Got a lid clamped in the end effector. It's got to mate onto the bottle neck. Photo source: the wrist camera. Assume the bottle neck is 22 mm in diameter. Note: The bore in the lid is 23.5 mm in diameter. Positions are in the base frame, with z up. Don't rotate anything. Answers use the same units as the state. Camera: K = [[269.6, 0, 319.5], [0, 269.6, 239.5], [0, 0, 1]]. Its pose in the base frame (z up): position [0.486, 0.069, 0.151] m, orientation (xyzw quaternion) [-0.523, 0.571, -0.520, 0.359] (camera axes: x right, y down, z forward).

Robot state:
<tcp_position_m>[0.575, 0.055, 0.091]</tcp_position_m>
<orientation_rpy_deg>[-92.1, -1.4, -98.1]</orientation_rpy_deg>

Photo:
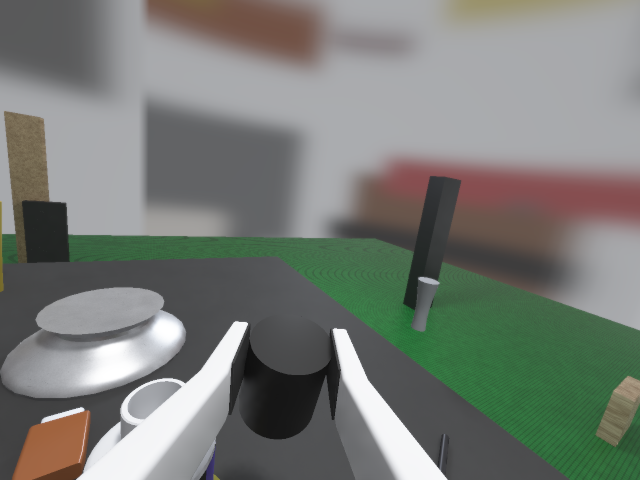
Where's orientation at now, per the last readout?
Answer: [-92.1, -1.4, -98.1]
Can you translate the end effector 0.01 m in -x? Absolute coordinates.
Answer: [0.565, 0.055, 0.091]
